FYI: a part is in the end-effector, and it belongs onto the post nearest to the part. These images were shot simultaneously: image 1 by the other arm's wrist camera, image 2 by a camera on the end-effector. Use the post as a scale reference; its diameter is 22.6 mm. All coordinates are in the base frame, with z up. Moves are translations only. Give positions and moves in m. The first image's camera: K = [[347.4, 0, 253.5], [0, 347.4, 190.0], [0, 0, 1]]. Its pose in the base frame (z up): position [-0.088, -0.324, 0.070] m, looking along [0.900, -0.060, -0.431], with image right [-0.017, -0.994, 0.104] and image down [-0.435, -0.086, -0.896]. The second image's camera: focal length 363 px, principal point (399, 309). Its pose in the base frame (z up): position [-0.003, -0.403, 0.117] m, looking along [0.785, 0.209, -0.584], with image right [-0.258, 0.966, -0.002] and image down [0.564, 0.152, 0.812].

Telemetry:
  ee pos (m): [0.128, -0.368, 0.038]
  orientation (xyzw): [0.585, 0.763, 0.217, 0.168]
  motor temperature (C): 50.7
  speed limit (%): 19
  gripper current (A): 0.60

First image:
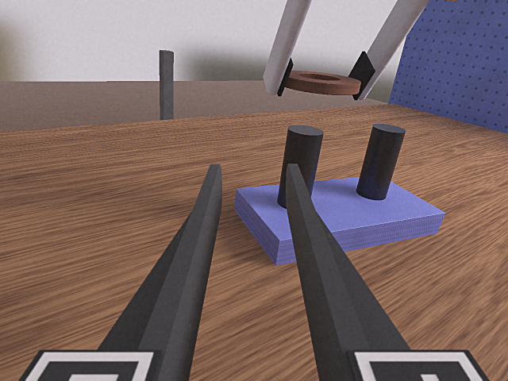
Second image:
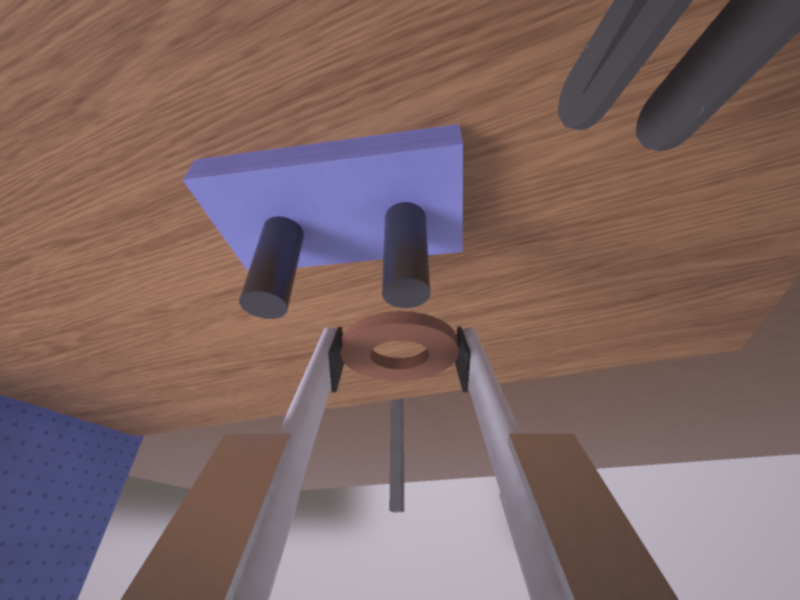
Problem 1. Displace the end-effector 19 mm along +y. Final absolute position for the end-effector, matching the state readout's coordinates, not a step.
[0.128, -0.349, 0.038]
